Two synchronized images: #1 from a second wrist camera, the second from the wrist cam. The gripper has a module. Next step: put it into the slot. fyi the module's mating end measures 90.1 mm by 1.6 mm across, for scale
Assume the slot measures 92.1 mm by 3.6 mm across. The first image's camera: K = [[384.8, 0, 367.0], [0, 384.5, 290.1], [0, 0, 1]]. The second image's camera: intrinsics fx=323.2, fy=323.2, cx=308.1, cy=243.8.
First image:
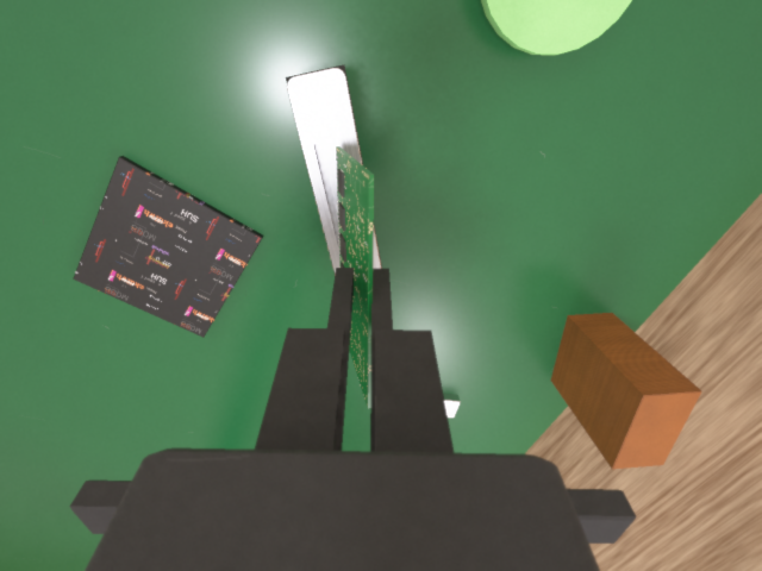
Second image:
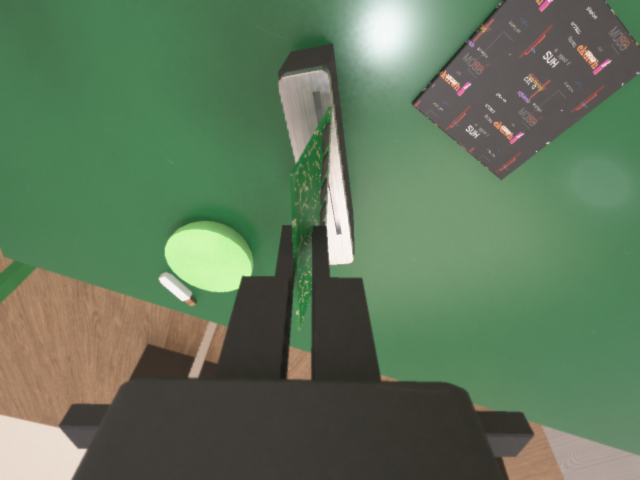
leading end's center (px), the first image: (340, 245)
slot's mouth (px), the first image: (339, 236)
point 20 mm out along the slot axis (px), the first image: (339, 251)
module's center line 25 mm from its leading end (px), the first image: (349, 266)
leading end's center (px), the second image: (327, 189)
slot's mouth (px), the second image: (329, 174)
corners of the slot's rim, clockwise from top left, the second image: (312, 92), (319, 91), (341, 234), (336, 234)
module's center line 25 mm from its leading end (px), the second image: (316, 216)
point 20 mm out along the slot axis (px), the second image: (328, 192)
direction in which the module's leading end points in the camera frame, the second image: [0.25, -0.66, 0.71]
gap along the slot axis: 15.3 mm
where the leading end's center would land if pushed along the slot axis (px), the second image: (328, 175)
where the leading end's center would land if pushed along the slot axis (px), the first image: (340, 233)
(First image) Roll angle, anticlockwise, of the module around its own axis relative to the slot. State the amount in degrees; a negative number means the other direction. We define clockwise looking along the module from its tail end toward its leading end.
-11
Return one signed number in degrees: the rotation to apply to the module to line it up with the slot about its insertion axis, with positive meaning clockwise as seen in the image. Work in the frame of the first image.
-11
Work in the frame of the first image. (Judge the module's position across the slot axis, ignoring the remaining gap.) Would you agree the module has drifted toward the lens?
Yes
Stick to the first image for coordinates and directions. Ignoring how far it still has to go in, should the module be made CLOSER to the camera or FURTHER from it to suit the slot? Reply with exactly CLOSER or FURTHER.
FURTHER
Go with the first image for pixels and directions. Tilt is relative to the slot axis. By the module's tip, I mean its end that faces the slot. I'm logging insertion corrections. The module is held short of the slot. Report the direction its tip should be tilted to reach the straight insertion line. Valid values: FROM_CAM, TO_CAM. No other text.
TO_CAM
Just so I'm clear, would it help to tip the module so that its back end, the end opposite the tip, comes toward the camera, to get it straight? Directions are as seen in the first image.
No
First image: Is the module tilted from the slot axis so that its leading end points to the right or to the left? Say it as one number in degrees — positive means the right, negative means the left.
-9
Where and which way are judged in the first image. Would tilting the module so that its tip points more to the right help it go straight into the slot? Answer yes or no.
yes
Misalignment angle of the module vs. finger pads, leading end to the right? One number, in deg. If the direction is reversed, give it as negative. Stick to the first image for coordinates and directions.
-14
